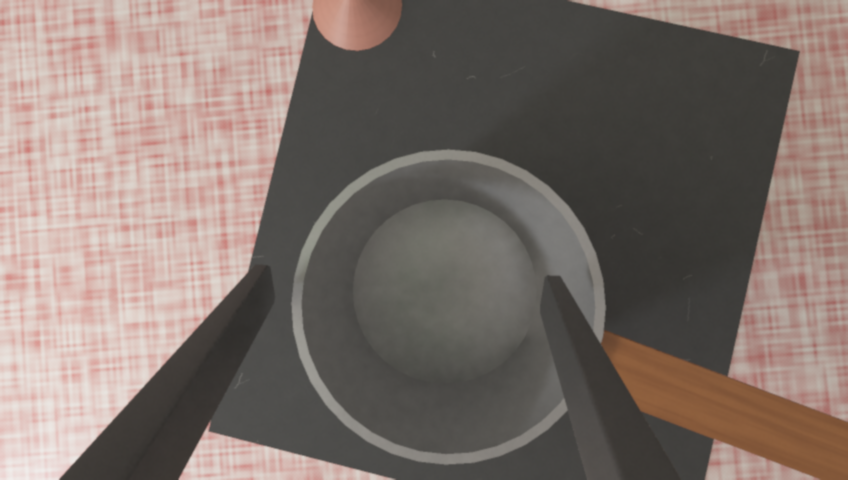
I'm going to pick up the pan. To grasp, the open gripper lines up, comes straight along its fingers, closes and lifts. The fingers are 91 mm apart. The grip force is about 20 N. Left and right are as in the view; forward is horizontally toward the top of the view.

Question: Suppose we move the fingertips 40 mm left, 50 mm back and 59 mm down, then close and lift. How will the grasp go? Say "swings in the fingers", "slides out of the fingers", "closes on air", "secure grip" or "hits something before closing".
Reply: hits something before closing
